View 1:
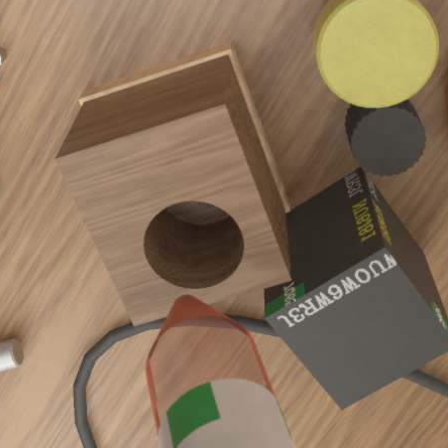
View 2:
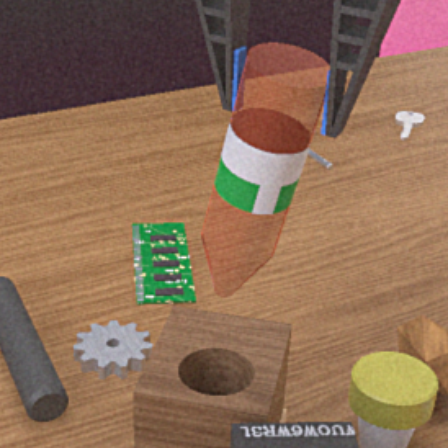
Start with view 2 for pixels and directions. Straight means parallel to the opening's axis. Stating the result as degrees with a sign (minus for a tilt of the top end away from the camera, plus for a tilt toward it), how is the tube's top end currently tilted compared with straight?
+7.9°
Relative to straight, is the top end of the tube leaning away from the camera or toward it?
It leans 7.9 degrees toward the camera.
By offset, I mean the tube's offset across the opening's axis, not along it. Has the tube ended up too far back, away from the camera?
Yes
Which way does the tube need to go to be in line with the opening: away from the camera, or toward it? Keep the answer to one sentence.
It needs to go toward the camera.
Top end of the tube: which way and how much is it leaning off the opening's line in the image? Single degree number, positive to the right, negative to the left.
10.4°
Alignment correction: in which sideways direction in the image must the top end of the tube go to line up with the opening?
Left
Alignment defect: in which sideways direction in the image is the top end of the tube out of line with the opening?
Right
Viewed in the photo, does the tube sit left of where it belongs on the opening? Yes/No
No
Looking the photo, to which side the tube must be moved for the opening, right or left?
Left
